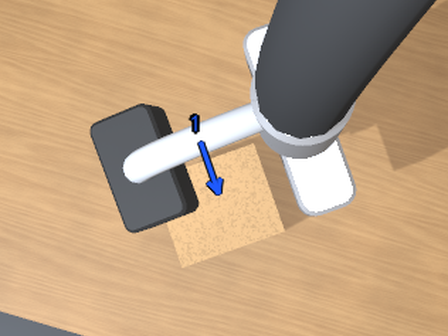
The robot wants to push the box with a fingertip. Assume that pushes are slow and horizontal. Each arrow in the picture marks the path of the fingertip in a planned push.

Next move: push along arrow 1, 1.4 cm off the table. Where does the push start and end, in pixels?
From [201, 143] to [218, 192]

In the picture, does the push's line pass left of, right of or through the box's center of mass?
Through it

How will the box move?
It slides along with almost no turn.
